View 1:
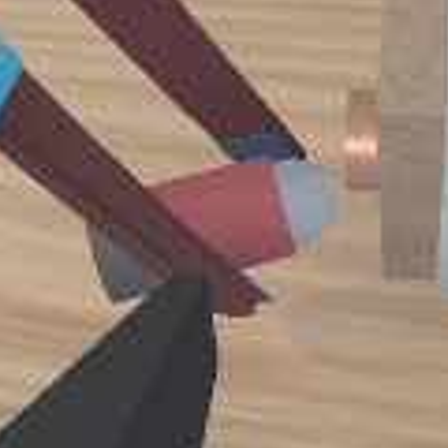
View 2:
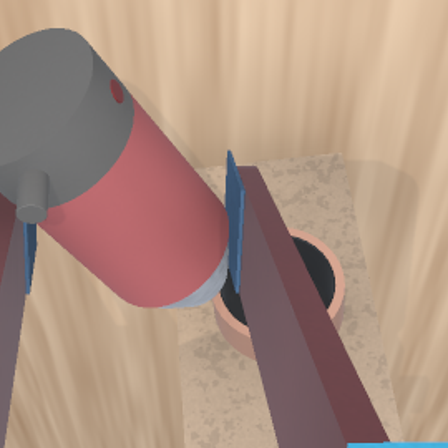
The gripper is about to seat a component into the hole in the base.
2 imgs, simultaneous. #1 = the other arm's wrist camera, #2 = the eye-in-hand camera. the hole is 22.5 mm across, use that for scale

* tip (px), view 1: (332, 191)
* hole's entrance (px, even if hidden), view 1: (349, 139)
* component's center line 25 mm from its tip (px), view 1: (238, 216)
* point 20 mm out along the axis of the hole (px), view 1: (275, 136)
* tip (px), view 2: (197, 276)
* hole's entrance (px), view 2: (276, 282)
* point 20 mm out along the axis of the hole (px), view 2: (272, 226)
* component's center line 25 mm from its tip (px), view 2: (136, 213)
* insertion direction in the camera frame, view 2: [0.17, 0.63, 0.76]
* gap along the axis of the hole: 3.2 mm
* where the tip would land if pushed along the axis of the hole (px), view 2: (198, 284)
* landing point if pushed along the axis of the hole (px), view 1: (344, 191)
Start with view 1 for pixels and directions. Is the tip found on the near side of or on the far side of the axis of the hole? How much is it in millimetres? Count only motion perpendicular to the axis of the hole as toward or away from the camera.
7.7 mm to the near side
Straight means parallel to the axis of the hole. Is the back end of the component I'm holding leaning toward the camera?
Yes.
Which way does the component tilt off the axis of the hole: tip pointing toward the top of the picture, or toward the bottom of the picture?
up
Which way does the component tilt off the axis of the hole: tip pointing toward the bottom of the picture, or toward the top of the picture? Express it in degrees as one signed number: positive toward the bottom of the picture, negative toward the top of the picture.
-18
